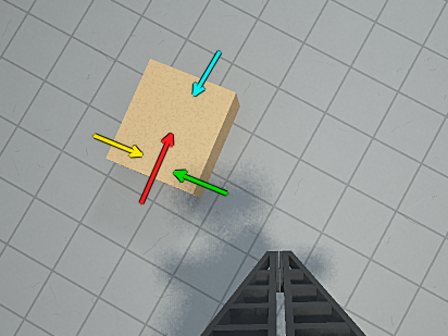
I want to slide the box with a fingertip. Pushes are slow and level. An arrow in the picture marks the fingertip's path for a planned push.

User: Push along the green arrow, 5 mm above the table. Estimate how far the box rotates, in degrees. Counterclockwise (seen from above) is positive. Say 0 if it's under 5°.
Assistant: -25
